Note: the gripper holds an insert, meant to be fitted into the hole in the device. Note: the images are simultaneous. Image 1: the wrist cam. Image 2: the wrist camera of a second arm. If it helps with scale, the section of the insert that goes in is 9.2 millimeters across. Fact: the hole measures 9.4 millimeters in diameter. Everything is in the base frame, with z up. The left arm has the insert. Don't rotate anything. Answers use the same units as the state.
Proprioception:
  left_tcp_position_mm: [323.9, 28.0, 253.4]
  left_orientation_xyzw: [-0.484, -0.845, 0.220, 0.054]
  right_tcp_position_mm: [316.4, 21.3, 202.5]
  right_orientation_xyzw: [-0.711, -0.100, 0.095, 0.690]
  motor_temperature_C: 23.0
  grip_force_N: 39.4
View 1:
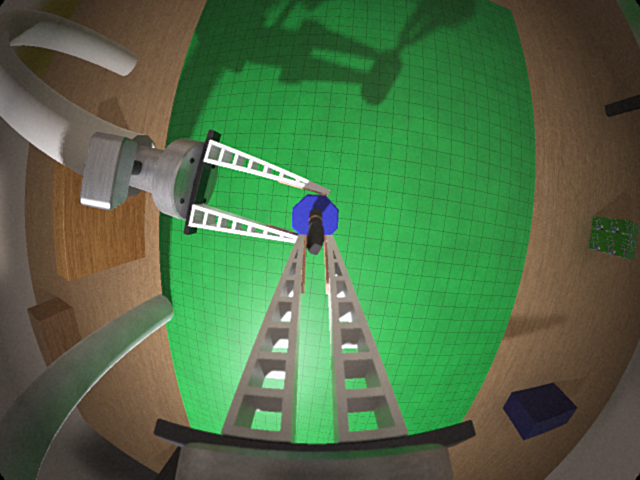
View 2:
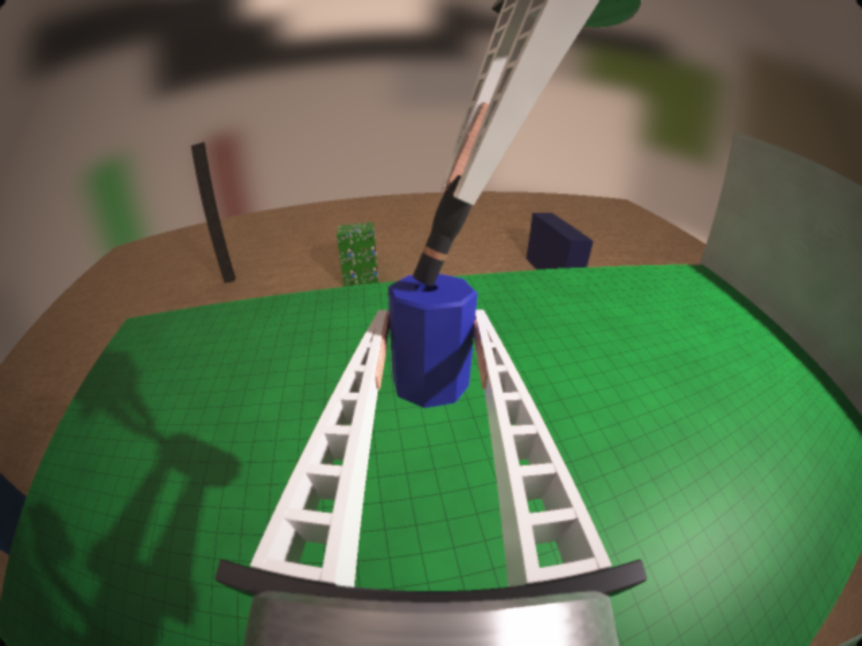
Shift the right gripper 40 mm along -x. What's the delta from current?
[-40.0, 0.0, 0.0]
